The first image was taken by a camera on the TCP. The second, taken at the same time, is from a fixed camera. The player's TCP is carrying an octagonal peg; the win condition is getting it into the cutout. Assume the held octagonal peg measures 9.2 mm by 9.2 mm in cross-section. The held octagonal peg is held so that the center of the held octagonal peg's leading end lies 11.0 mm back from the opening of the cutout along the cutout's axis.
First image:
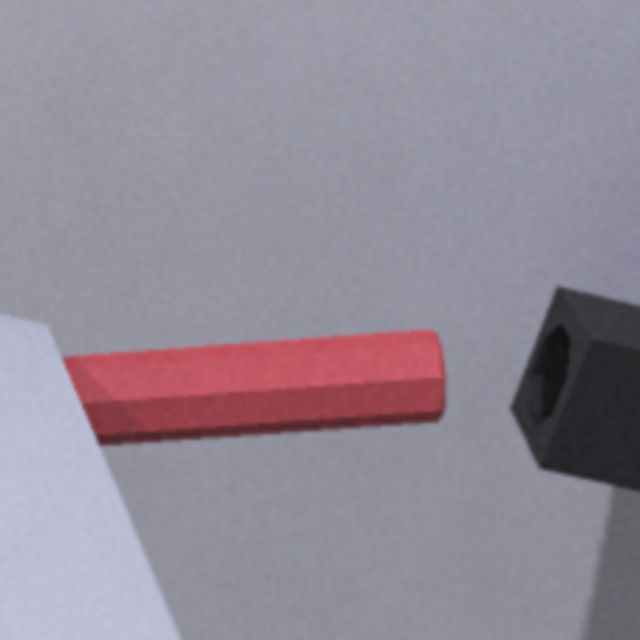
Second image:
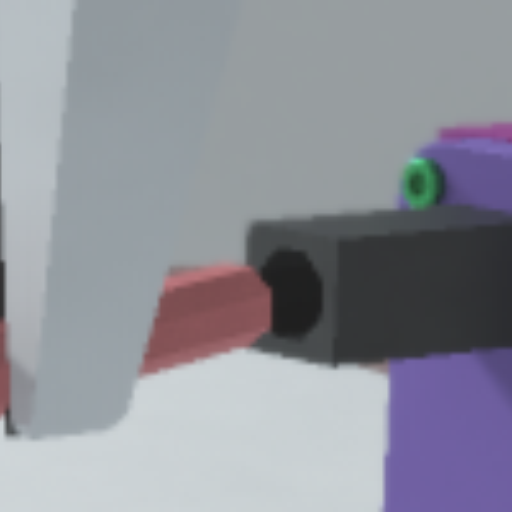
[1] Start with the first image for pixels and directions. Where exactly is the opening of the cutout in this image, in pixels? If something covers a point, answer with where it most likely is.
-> (548, 375)

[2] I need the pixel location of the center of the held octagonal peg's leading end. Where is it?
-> (439, 375)

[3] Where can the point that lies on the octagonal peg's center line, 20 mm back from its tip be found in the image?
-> (250, 389)

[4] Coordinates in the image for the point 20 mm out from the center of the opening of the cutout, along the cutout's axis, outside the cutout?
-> (366, 333)

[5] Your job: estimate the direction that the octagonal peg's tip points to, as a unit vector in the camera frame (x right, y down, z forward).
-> [0.99, -0.07, -0.08]

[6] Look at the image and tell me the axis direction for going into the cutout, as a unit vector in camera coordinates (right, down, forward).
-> [0.97, 0.22, 0.07]

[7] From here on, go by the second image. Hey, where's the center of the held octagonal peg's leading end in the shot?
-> (237, 304)

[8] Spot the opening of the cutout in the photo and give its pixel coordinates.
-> (289, 294)

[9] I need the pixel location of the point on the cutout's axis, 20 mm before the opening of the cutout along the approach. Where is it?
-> (164, 307)

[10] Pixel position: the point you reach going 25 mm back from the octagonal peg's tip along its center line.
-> (133, 332)

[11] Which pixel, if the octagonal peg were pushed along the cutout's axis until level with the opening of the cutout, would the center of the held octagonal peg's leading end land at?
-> (306, 297)

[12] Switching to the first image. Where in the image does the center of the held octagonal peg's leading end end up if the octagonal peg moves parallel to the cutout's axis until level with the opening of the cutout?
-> (539, 398)

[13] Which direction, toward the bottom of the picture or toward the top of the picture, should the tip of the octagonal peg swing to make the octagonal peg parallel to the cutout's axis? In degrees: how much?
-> down, 17 deg

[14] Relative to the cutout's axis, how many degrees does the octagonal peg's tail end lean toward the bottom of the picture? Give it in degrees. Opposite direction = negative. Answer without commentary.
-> 17

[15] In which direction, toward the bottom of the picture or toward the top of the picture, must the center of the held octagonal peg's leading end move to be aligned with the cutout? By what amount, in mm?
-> up, 2.6 mm

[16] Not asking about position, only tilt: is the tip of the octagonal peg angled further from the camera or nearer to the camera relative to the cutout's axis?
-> nearer

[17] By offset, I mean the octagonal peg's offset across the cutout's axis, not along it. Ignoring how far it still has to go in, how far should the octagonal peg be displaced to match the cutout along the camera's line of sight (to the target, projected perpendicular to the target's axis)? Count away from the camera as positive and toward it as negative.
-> -0.9 mm

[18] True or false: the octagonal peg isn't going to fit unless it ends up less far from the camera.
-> True

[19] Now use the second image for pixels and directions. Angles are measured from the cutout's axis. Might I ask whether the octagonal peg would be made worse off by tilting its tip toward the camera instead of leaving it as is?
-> No

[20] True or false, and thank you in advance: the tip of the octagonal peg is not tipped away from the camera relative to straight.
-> False
